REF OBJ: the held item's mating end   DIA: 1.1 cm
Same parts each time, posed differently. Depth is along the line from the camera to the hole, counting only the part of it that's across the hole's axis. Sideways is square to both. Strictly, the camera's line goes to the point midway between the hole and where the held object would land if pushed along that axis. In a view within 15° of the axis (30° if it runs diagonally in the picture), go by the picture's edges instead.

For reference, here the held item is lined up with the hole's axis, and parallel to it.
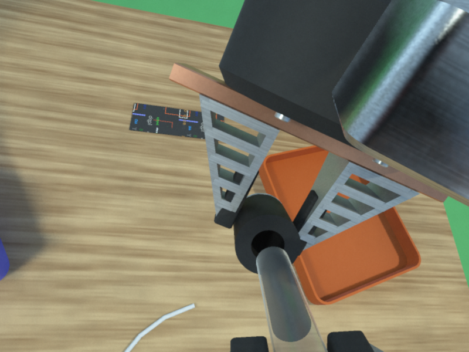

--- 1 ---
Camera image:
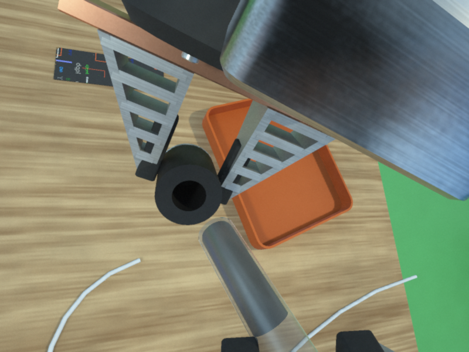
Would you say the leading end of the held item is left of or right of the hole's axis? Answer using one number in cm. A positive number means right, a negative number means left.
0.62
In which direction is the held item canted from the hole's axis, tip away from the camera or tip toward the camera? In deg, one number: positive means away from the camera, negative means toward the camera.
-21
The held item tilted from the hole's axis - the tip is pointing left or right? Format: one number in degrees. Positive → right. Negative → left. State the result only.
-17
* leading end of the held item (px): [214, 229]
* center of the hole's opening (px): [189, 196]
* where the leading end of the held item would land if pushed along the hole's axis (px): [206, 193]
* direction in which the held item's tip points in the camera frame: [-0.47, -0.61, 0.64]

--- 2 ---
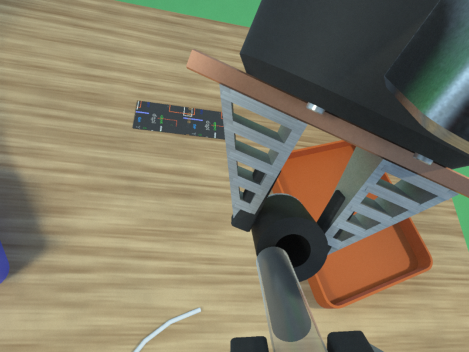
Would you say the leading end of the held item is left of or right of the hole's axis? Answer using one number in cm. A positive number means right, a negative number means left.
-0.73
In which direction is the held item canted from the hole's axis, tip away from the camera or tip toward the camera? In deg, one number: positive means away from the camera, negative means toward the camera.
0
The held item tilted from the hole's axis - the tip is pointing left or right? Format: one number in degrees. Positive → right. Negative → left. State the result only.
0
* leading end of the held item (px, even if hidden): [272, 260]
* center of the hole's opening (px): [292, 251]
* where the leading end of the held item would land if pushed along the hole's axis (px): [271, 258]
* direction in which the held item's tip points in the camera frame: [-0.03, -0.24, 0.97]

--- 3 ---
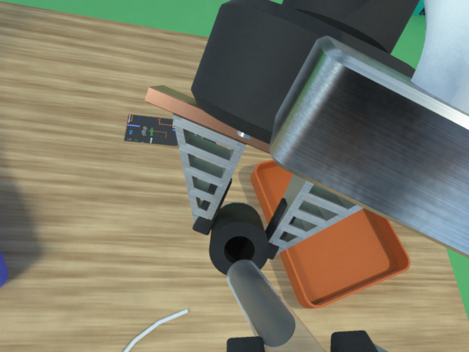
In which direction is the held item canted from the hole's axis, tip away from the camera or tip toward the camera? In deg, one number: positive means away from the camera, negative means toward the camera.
5
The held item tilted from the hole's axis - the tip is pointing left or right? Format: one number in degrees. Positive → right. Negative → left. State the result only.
-14
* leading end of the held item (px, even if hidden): [242, 274]
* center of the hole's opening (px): [239, 250]
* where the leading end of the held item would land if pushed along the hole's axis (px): [239, 247]
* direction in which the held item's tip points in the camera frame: [-0.25, -0.11, 0.96]

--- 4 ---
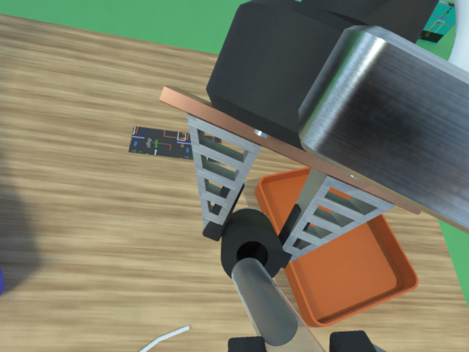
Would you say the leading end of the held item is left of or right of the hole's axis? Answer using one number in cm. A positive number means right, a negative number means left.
-0.27
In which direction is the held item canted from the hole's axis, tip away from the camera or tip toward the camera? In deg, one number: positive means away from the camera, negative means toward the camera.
0
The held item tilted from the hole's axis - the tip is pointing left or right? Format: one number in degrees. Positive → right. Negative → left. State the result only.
-11
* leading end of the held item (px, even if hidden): [247, 272]
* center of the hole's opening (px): [252, 256]
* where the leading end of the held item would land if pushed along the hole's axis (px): [244, 253]
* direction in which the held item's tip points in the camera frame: [-0.21, -0.12, 0.97]

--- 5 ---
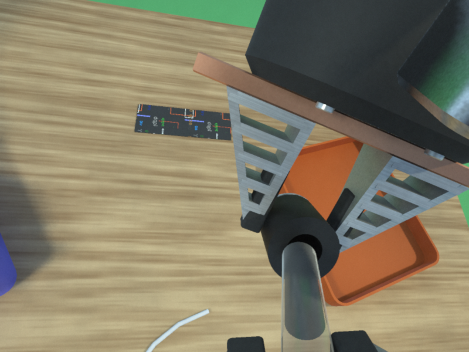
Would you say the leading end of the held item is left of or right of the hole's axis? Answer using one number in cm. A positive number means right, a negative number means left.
-0.21
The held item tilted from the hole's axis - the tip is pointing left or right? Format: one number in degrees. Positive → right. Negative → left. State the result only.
11
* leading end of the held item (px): [298, 255]
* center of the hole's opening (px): [304, 251]
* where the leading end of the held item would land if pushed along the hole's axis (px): [297, 253]
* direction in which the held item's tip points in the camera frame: [0.16, -0.29, 0.94]

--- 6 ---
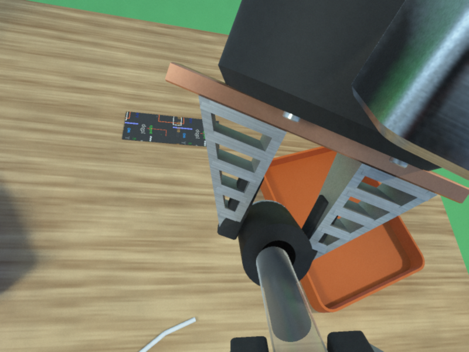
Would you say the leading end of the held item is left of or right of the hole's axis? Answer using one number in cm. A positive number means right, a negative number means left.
-0.20
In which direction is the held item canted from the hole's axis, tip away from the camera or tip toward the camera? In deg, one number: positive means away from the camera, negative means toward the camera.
-1
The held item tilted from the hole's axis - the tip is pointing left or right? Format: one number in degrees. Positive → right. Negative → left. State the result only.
2
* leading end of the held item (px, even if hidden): [272, 260]
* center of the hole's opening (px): [277, 257]
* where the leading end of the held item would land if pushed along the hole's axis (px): [271, 258]
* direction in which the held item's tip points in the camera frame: [-0.03, -0.24, 0.97]

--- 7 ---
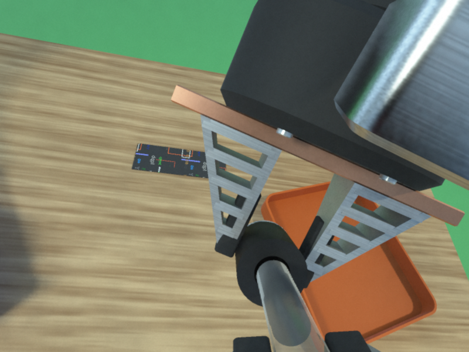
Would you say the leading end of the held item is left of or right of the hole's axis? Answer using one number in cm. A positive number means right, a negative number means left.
-0.01
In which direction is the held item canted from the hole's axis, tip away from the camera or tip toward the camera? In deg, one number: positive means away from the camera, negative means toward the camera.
0
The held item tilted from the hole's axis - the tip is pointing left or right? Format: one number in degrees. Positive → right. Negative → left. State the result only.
0
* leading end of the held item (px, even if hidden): [272, 275]
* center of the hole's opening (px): [272, 273]
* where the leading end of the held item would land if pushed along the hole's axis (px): [272, 273]
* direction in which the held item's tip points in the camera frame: [-0.02, -0.09, 1.00]
